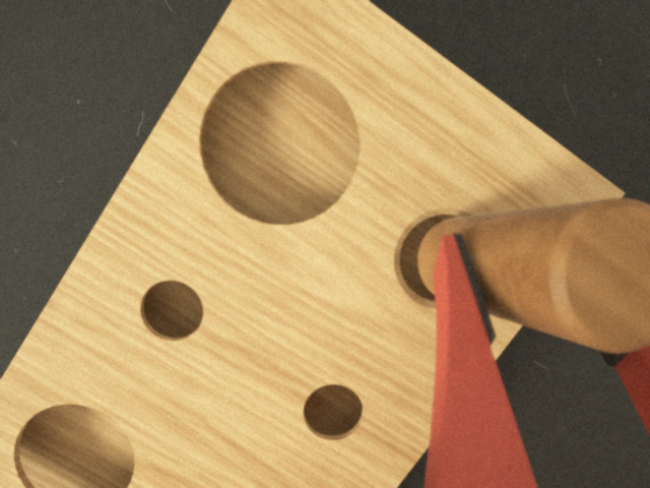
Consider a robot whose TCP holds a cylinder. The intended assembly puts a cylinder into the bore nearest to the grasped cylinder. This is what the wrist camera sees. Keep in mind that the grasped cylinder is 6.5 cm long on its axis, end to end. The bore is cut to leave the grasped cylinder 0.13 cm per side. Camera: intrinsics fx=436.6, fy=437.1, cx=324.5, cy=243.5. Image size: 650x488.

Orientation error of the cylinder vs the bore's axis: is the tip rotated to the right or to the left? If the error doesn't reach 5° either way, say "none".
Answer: Left
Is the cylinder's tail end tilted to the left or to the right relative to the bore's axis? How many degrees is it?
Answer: 7.3° right
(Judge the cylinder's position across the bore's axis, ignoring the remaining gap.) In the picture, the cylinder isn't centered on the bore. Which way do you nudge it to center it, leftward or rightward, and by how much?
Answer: Leftward, 3 mm
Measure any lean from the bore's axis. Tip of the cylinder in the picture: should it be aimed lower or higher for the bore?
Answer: higher
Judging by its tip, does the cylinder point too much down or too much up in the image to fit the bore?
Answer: down
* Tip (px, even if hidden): (456, 260)
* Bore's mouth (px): (445, 259)
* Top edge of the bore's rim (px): (447, 214)
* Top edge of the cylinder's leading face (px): (455, 223)
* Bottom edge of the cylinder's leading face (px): (456, 296)
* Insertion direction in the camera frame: [-0.01, -0.15, 0.99]
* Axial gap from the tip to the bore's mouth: 2 mm
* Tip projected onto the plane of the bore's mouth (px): (453, 258)
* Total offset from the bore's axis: 3 mm
